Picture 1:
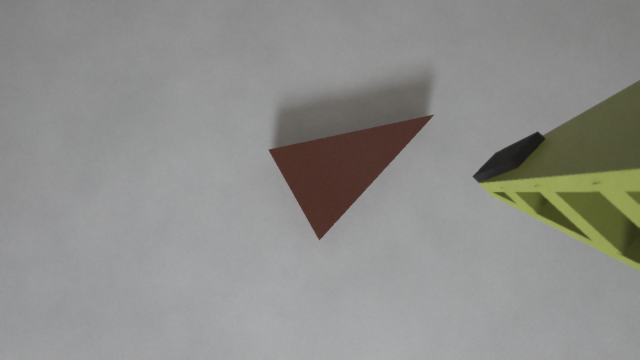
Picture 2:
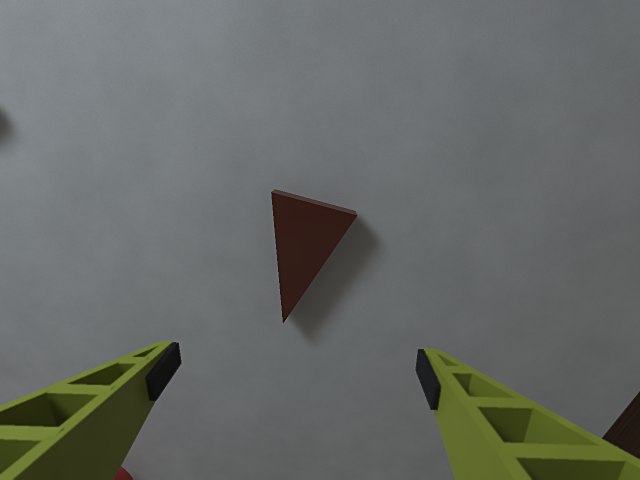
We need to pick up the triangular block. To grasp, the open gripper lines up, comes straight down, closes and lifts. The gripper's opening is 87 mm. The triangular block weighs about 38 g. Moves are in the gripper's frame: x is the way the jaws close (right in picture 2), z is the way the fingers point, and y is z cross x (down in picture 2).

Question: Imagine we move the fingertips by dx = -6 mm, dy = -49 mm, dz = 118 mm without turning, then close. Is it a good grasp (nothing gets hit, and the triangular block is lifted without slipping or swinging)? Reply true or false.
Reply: false

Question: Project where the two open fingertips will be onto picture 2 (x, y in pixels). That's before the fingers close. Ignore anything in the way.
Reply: (241, 183) and (367, 185)

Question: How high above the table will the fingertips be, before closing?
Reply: 4 mm

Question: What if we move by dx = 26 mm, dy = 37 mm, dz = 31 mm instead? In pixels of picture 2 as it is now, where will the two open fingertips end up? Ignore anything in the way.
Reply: (268, 377) and (443, 382)

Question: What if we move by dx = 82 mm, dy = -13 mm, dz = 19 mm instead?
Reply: (395, 300) and (610, 305)
